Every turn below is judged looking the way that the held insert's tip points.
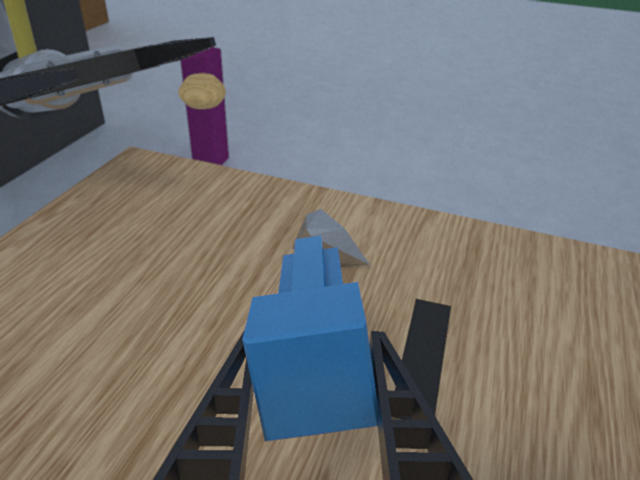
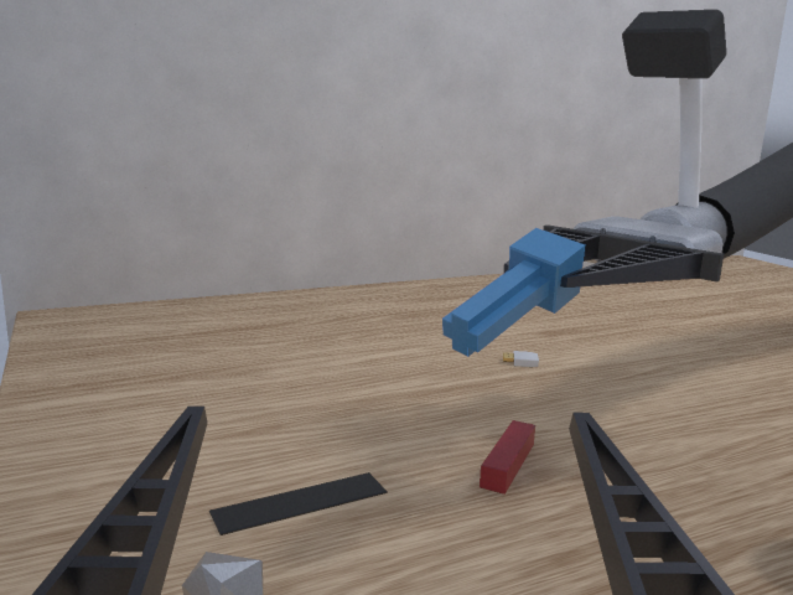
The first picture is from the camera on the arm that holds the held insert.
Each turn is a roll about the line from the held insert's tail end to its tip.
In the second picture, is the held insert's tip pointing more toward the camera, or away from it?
Toward
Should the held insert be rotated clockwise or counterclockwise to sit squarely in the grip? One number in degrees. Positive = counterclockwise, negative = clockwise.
-10
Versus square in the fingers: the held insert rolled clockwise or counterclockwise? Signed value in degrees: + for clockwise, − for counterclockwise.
-10
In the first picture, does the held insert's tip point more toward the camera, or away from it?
Away
